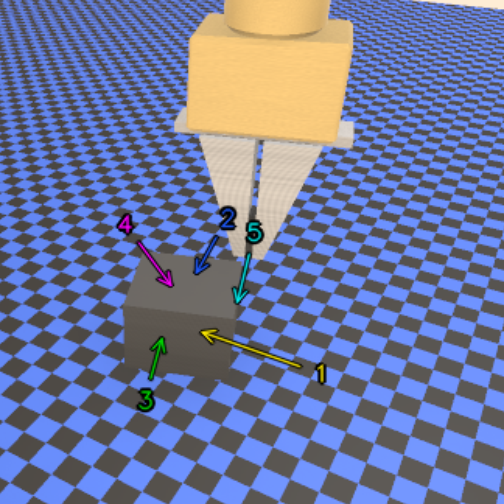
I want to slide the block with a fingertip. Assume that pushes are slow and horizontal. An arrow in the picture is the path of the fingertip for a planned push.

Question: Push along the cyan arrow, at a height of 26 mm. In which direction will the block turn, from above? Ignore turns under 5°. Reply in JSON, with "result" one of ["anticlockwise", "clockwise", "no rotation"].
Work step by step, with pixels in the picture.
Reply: The push goes from (249, 253) to (237, 301).
In the picture, it goes mostly down.
The center of mass is at (183, 313). Projected to the push's height, it's at (184, 306).
The push's line passes right of the center of mass.
Pushing down, right of the center of mass, turns it clockwise.
Answer: {"result": "clockwise"}
